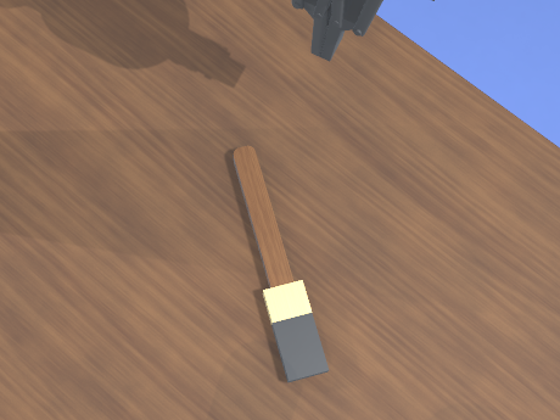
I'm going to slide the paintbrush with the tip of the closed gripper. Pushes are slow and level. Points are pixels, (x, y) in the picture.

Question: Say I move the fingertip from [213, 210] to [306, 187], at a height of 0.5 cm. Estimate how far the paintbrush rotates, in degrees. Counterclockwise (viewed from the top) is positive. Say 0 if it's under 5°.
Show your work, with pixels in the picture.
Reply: In the picture, it goes mostly right.
The center of mass is at [278, 273].
The push's line passes above the center of mass.
Pushing right, above the center of mass, turns it clockwise.
Answer: -30
